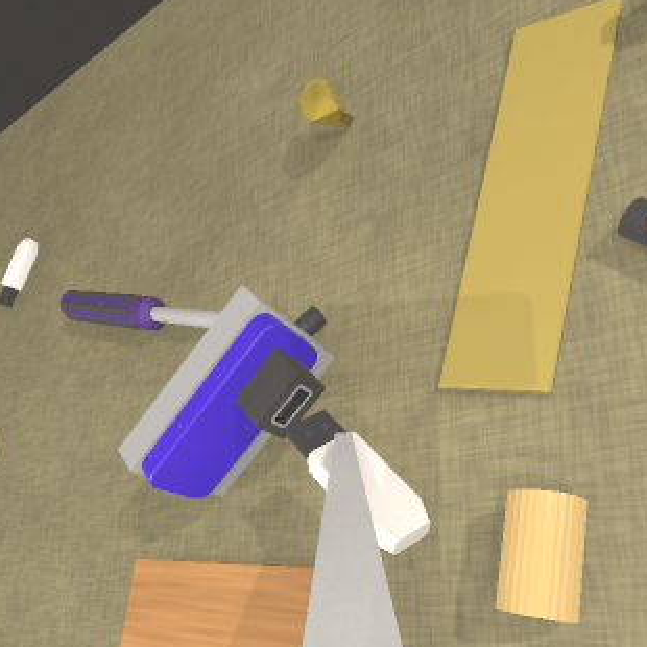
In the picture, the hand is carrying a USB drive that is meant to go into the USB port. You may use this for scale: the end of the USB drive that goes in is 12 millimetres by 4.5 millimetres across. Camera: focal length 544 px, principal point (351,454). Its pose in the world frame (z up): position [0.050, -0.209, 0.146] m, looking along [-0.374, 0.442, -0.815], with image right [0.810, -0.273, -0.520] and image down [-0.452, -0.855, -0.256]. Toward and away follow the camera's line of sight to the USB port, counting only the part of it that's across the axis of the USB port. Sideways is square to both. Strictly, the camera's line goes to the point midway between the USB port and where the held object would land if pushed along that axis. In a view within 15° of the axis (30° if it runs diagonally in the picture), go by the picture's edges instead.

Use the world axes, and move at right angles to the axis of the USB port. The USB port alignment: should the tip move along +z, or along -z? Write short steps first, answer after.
Move right ≈ 0.1 mm, along [0.90, 0.38, -0.24]
Move to the far side ≈ 9.6 mm, along [-0.22, -0.09, -0.97]
z: 0.1 × -0.24 + 9.6 × -0.97 = -9.3 mm
Answer: -z
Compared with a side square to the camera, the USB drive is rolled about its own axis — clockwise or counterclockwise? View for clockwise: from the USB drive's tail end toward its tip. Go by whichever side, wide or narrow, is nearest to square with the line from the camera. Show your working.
Across its tip, its midline runs from (287,432) to (324,414)
Square to the camera, that would run from (289,438) to (322,408)
So it's rolled about 26° clockwise
Answer: Clockwise
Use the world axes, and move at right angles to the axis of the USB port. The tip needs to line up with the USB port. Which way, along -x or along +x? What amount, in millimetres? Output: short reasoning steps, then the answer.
Move right ≈ 0.1 mm, along [0.90, 0.38, -0.24]
Move to the far side ≈ 9.6 mm, along [-0.22, -0.09, -0.97]
x: 0.1 × 0.9 + 9.6 × -0.22 = -2.0 mm
Answer: 2.0 mm -x
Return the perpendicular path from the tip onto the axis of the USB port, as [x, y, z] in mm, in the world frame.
[-2.0, -0.8, -9.3]
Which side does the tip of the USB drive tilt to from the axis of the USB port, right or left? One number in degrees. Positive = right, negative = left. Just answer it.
-1
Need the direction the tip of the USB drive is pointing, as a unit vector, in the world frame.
[-0.39, 0.92, 0.03]
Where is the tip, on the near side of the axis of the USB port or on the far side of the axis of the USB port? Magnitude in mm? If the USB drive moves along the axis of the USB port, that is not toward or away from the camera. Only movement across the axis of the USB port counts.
9.6 mm to the near side
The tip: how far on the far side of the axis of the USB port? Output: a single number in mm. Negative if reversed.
-9.6
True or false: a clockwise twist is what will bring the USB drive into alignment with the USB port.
False
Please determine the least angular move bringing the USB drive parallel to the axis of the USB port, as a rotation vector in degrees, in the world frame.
[-2, -1, 0]
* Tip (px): (306,423)
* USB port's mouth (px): (291,406)
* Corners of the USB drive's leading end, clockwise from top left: (286,426), (324,408), (325,420), (287,438)
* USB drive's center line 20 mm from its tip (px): (349,470)
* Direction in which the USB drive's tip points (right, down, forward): [-0.58, -0.62, 0.53]
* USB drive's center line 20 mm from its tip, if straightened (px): (348,470)
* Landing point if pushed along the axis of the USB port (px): (276,390)
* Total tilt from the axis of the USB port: 2°
